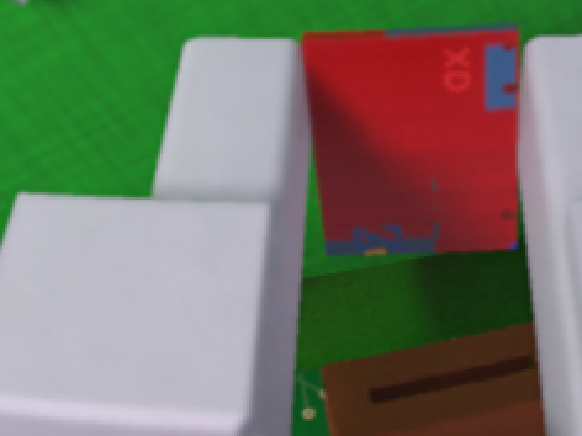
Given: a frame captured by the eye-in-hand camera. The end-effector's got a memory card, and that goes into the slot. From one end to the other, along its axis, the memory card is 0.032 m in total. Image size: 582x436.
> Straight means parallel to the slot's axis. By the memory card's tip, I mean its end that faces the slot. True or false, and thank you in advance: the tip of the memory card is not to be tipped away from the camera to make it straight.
False
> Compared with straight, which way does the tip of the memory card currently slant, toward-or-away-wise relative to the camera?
Toward the camera
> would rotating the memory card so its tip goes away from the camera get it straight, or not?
yes
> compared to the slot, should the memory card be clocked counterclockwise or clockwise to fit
counterclockwise
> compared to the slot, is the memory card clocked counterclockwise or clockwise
clockwise
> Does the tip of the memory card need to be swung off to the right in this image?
No.
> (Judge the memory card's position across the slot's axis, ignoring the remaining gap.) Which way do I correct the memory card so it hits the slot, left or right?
right
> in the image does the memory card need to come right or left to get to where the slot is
right
